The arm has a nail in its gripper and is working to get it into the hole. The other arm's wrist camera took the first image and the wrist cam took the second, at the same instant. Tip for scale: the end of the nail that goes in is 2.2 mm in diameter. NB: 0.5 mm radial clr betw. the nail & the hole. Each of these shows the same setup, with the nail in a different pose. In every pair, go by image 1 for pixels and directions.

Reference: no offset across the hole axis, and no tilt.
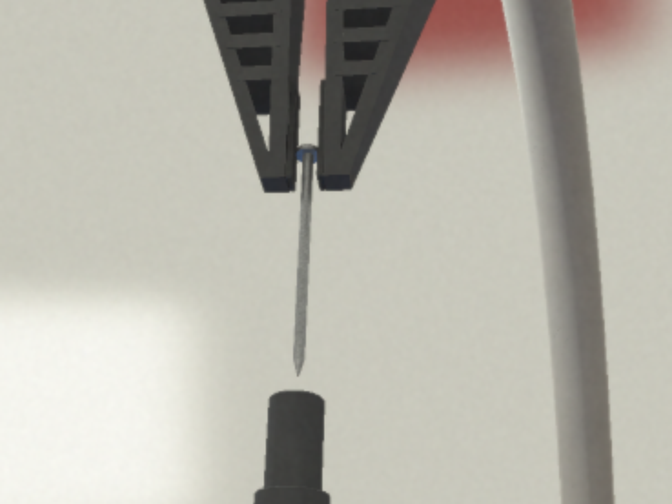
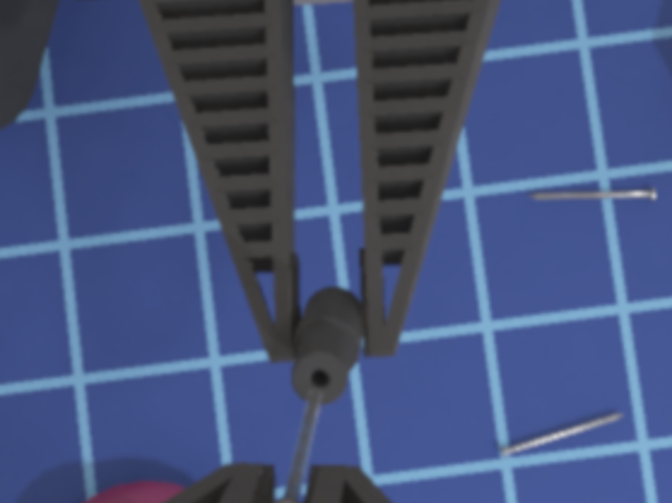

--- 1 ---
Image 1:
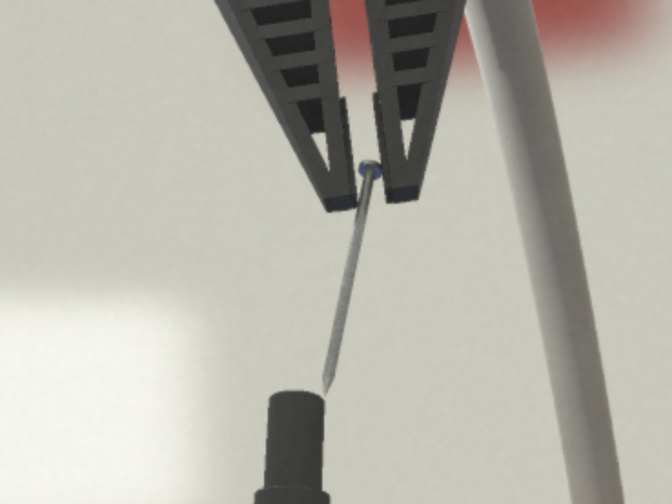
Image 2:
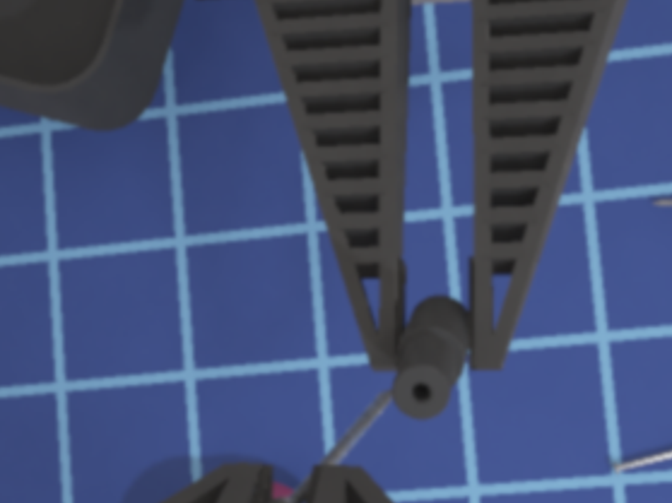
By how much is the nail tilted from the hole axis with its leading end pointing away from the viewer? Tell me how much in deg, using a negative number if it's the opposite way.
1

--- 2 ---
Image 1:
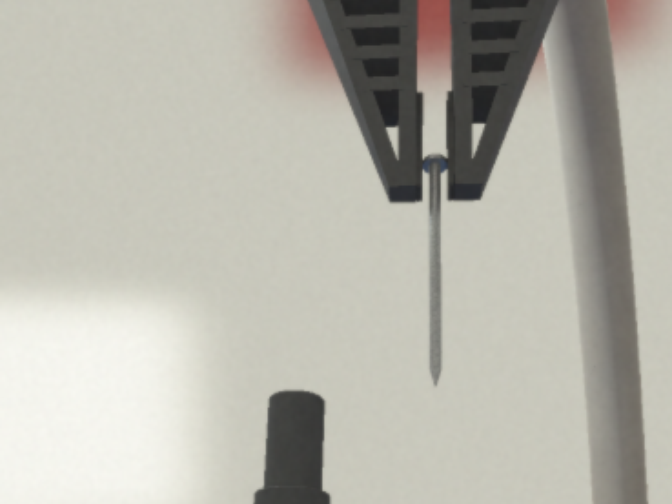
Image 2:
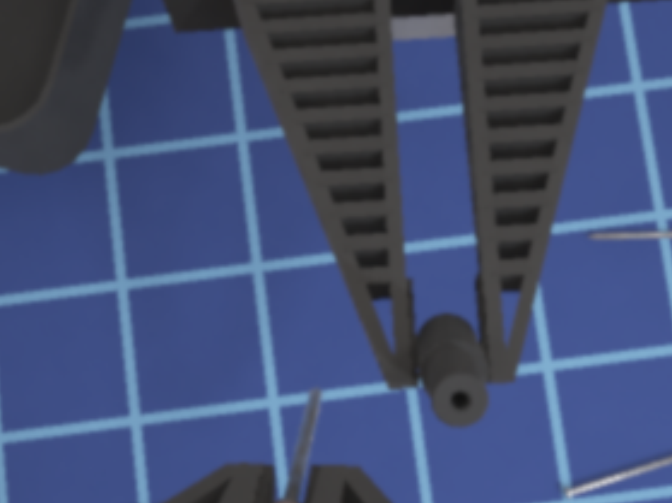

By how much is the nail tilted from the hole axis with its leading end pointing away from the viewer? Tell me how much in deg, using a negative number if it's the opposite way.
-3

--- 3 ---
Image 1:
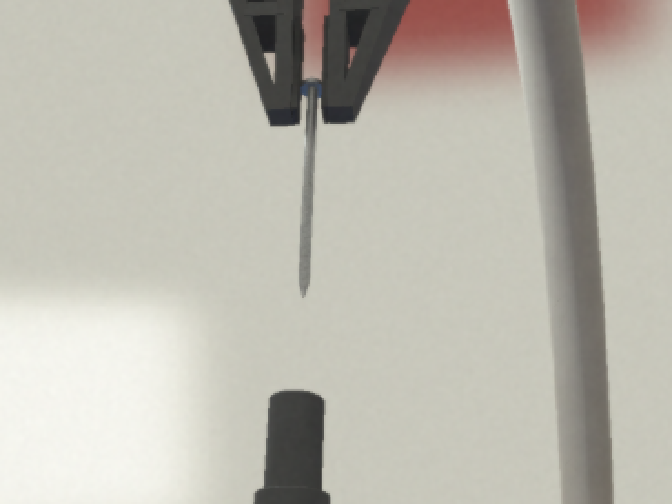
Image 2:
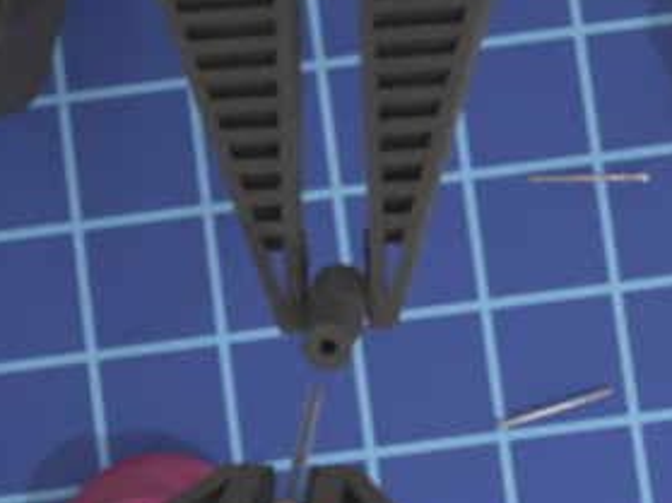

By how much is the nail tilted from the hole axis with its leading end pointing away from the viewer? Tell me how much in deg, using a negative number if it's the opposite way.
0

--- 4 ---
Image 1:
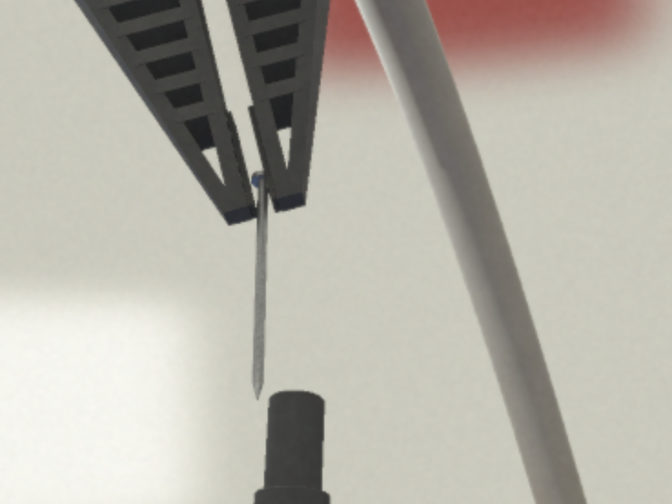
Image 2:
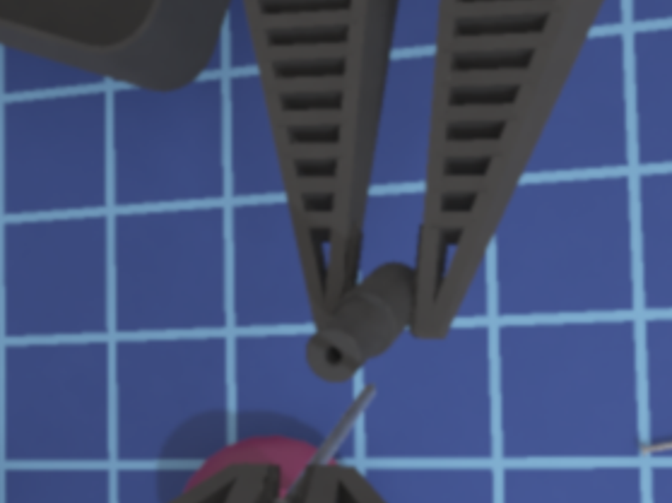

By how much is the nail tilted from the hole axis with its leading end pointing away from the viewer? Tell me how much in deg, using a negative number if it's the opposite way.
0

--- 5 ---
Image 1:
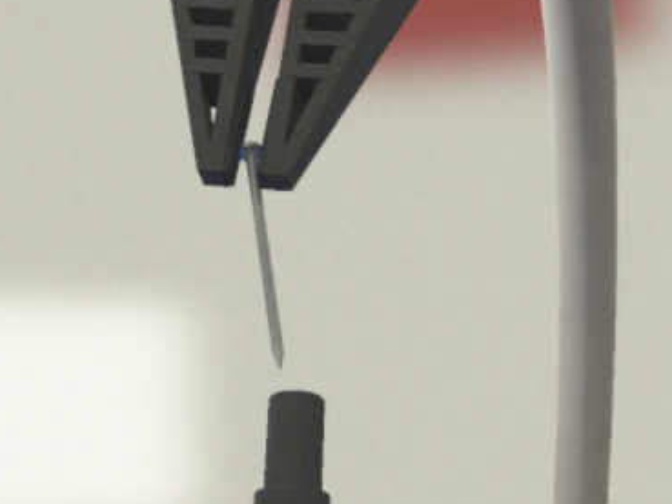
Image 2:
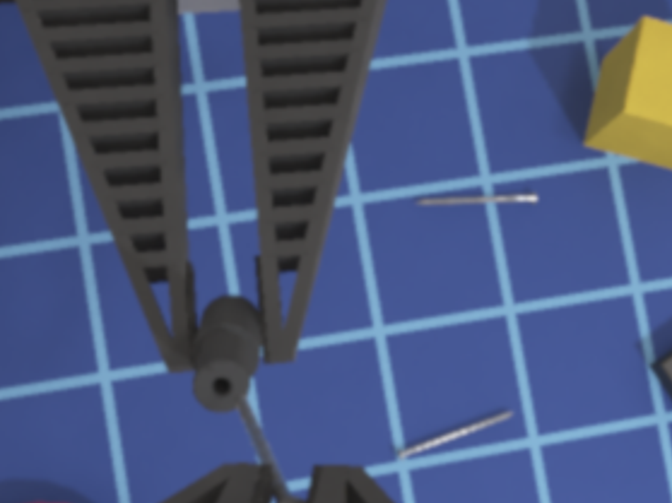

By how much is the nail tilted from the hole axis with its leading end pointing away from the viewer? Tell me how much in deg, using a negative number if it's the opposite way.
-2
